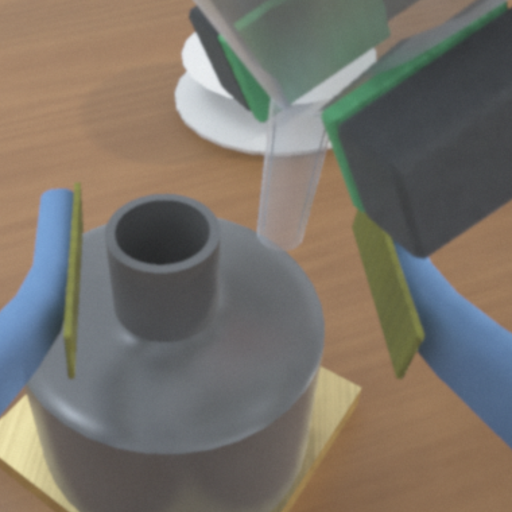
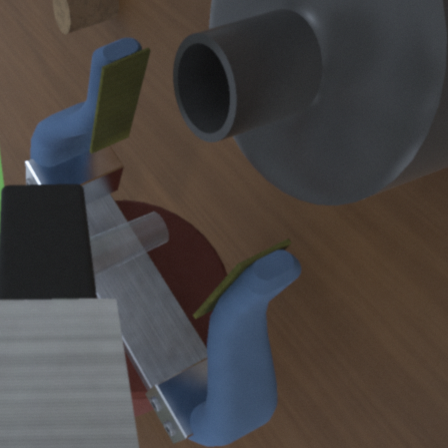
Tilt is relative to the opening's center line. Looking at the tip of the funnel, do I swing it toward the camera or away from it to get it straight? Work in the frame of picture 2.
Away
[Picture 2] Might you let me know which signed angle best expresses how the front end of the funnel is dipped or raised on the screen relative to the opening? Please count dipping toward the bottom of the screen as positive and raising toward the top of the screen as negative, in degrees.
-4°
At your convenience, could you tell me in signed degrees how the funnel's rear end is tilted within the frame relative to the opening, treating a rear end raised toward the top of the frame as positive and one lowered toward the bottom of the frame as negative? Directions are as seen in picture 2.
-4°
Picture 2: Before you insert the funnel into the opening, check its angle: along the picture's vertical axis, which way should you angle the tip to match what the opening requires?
Down
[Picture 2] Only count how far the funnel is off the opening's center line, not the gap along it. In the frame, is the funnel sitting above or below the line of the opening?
Below
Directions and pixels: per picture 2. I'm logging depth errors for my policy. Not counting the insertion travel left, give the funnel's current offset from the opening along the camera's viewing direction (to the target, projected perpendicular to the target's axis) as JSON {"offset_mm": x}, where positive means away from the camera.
{"offset_mm": 8}
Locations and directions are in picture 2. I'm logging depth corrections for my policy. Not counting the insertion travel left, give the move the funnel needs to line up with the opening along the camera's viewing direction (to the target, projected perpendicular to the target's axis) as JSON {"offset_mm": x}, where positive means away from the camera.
{"offset_mm": -8}
